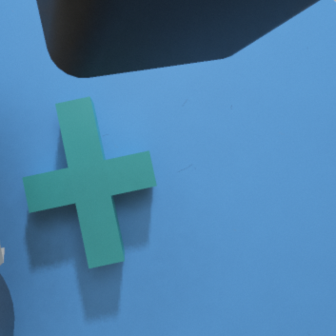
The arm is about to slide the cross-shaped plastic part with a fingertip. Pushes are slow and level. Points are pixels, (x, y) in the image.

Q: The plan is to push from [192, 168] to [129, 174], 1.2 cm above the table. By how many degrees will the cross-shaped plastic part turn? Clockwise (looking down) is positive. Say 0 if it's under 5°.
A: 0
